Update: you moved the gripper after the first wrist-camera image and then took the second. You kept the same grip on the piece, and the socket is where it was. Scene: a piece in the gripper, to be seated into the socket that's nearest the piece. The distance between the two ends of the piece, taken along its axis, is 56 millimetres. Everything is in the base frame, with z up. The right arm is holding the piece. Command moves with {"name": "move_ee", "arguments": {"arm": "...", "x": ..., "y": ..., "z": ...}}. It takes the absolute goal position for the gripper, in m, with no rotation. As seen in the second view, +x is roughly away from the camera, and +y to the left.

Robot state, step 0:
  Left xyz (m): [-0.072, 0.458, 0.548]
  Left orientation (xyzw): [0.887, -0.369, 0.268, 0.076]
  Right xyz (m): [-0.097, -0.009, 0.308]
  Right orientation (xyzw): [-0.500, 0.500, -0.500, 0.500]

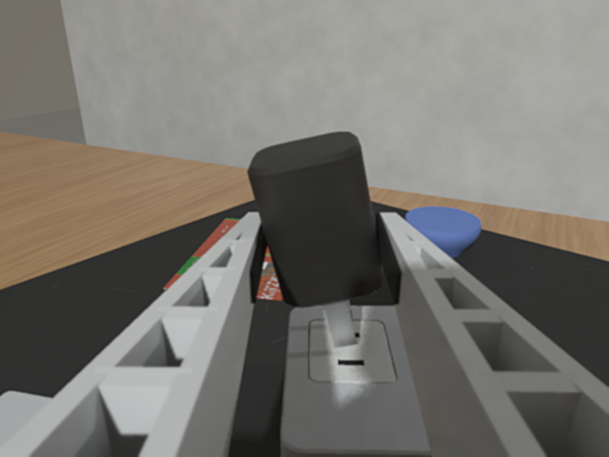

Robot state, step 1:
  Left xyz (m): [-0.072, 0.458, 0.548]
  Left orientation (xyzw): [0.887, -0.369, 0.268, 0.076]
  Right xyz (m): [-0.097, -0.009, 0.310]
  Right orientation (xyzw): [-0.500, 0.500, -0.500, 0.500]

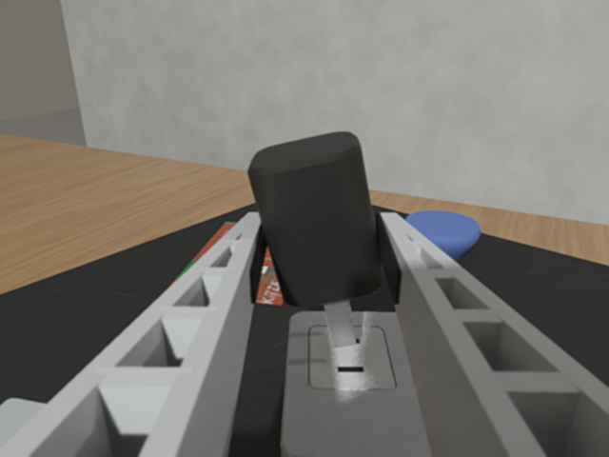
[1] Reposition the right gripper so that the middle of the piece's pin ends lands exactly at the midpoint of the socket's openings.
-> {"name": "move_ee", "arguments": {"arm": "right", "x": -0.102, "y": -0.010, "z": 0.306}}
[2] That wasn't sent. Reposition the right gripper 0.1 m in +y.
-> {"name": "move_ee", "arguments": {"arm": "right", "x": -0.097, "y": 0.091, "z": 0.310}}
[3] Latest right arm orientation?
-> [-0.500, 0.500, -0.500, 0.500]
